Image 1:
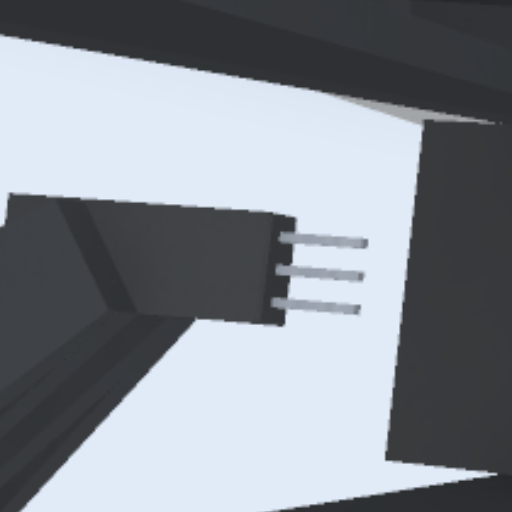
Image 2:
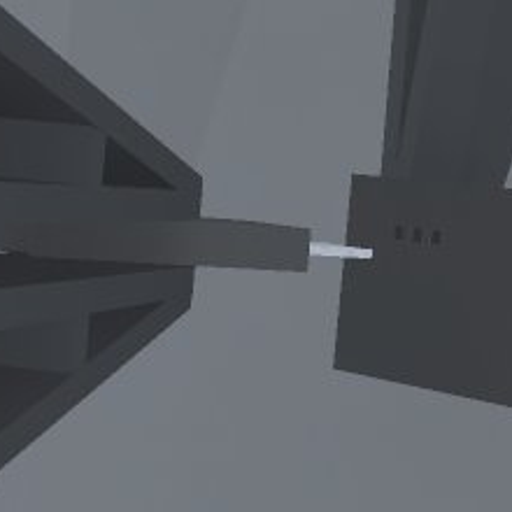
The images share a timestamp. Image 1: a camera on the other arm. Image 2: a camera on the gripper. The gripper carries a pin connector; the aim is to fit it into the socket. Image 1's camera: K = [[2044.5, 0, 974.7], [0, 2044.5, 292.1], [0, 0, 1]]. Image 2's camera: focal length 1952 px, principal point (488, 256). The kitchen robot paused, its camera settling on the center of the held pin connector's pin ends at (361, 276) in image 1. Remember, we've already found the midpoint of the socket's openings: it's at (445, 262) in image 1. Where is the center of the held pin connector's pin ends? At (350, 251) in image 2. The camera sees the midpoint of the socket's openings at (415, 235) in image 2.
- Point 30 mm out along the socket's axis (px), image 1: (115, 236)
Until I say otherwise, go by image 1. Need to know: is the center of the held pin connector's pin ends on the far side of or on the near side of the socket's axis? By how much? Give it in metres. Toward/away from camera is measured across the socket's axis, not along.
Far side, 0.0017 m
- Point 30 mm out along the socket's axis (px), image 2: (124, 212)
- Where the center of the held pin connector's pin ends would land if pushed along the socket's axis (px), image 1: (456, 284)
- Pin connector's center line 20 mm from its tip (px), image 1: (145, 258)
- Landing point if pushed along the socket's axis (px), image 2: (424, 256)
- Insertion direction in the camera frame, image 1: [0.95, 0.07, -0.31]
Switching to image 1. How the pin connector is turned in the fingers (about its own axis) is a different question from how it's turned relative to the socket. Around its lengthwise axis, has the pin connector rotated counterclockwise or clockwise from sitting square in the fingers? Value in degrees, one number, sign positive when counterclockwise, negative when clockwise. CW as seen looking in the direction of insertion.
0.0
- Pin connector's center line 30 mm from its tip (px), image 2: (36, 229)
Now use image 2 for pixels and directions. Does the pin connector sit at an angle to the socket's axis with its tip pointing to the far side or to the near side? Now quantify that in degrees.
0.0 degrees
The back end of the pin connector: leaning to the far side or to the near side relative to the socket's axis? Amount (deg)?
0.0 degrees
